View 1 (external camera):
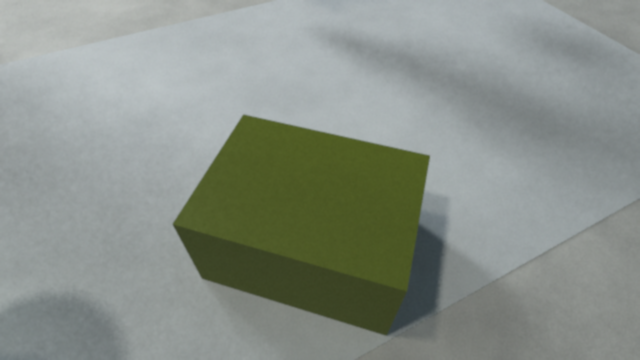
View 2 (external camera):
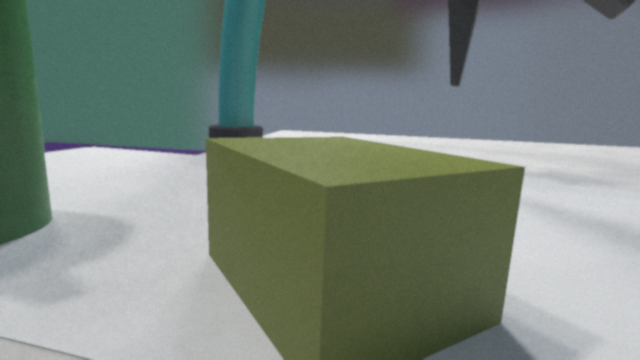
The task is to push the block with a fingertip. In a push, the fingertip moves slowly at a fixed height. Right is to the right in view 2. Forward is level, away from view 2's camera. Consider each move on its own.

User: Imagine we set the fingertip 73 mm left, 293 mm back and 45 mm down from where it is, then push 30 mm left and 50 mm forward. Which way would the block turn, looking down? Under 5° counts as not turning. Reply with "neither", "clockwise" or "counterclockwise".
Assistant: counterclockwise

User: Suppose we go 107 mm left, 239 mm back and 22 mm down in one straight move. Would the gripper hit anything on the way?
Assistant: No.

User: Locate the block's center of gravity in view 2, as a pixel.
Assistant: (335, 219)

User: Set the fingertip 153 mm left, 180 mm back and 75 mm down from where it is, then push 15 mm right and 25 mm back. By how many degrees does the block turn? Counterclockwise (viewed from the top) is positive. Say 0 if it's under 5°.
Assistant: 0

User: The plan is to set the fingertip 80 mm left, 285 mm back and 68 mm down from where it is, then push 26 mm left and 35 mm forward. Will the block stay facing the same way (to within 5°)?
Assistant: Yes.

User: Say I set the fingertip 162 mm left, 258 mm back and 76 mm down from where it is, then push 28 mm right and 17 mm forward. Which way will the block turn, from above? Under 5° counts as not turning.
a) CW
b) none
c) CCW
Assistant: b

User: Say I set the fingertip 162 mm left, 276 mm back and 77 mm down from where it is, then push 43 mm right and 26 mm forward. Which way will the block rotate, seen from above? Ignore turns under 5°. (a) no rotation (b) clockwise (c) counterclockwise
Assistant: c

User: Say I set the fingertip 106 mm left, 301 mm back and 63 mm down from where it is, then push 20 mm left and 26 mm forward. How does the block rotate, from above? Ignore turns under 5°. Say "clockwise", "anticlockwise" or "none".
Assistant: clockwise

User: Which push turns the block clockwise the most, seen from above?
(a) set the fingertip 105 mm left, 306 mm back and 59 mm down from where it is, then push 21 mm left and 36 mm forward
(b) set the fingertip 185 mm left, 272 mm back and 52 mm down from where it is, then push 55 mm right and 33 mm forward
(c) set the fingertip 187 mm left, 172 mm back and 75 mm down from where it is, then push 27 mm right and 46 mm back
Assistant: (a)

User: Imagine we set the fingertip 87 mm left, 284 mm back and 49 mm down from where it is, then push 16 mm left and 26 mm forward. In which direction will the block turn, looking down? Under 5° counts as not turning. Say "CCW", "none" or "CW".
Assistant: none

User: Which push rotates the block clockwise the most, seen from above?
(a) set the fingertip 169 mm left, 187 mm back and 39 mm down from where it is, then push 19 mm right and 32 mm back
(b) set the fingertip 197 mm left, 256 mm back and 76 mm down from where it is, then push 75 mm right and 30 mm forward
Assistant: (b)
